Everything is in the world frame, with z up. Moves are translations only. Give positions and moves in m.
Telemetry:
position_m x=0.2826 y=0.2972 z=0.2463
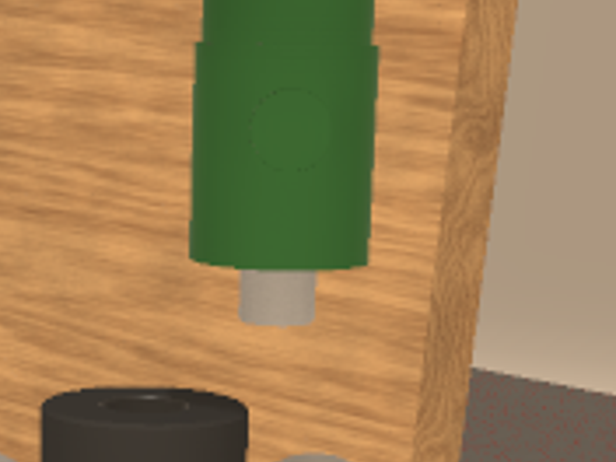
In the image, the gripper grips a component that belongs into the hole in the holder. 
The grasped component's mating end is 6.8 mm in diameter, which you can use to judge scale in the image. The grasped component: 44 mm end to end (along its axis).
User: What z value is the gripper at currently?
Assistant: 0.2463 m
